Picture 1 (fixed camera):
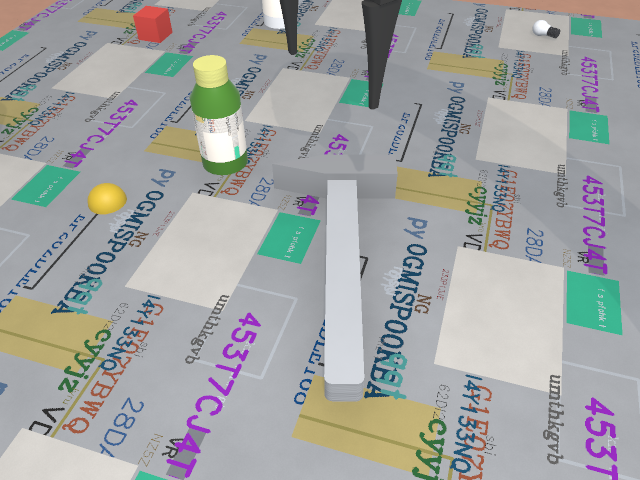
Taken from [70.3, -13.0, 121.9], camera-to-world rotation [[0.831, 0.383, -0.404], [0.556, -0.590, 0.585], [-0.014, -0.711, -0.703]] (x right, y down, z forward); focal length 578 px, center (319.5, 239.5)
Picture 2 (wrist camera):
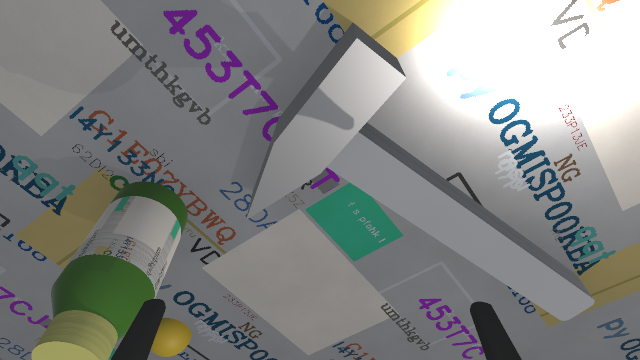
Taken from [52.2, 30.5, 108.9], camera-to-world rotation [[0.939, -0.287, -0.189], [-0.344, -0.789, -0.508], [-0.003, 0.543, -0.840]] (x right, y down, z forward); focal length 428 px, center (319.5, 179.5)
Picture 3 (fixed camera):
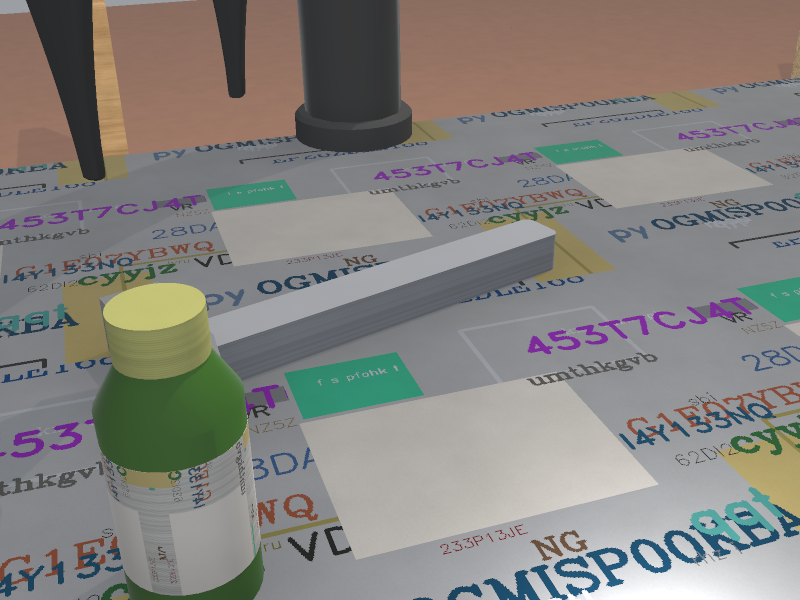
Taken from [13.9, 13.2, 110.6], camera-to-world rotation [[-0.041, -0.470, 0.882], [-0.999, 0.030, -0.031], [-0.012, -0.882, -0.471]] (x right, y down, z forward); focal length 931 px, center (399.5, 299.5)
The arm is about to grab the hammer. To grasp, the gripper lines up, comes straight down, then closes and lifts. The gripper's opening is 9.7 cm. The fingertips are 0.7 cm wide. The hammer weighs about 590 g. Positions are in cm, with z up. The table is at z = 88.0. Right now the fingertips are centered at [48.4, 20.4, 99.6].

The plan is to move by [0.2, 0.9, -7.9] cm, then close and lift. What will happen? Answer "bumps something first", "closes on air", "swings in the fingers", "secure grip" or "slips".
closes on air

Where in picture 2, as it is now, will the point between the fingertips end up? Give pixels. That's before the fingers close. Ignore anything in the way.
[316, 156]

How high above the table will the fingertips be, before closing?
3.8 cm
